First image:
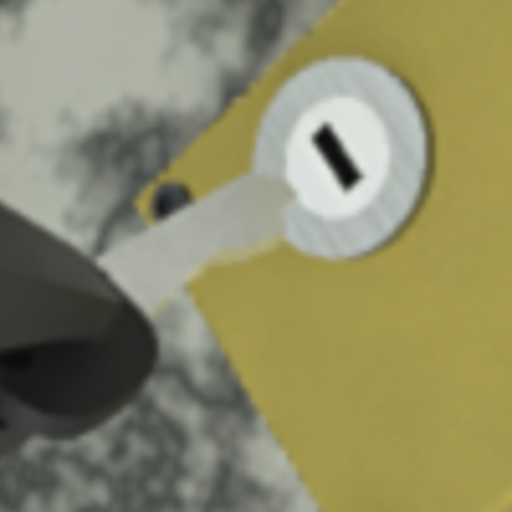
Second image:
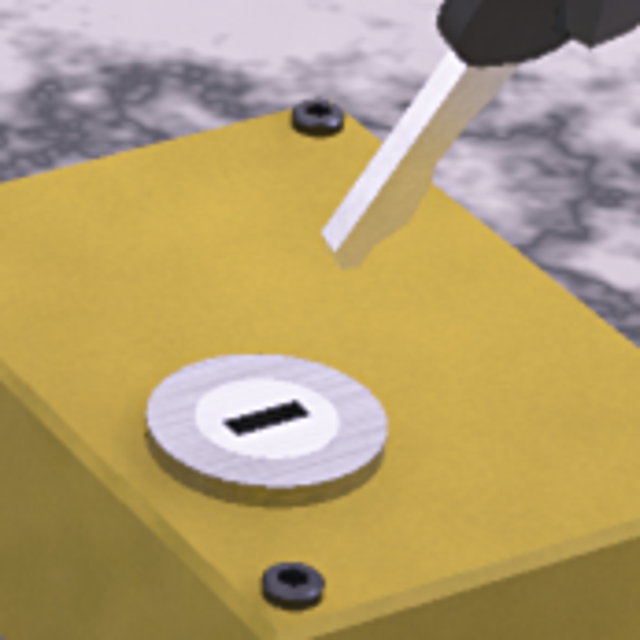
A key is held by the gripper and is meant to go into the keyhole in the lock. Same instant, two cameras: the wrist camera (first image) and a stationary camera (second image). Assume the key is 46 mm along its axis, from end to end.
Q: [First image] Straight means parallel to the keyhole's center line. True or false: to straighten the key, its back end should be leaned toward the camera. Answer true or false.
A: true
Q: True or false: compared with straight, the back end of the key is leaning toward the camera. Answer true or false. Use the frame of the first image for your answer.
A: false
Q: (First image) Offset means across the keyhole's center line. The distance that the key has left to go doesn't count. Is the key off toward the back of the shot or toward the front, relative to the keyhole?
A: Toward the front
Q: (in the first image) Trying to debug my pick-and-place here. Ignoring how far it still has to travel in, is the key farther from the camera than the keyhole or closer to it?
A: Closer
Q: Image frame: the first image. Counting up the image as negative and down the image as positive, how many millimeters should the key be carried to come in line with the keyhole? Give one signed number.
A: -5 mm
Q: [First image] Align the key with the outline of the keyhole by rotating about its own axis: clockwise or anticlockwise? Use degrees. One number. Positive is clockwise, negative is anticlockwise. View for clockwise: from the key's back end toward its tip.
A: 6
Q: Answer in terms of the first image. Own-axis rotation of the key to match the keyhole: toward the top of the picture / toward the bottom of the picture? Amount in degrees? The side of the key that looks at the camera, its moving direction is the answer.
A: 6° down
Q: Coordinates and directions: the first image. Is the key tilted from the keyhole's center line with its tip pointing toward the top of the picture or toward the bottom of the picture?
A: Up
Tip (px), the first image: [288, 194]
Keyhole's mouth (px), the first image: [336, 157]
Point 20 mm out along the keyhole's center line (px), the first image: [239, 139]
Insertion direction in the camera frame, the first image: [0.35, 0.00, 0.94]
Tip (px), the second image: [342, 259]
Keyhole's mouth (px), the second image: [266, 418]
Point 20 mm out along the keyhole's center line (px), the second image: [282, 243]
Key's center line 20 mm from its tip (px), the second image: [446, 114]
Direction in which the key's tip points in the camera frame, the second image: [-0.39, 0.63, 0.67]
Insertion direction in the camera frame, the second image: [-0.01, 0.82, 0.57]
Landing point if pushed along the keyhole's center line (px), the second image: [329, 402]
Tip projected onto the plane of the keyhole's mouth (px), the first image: [366, 206]
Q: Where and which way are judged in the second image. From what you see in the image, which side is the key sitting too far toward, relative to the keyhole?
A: The right
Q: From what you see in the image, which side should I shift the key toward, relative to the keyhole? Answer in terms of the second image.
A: The left
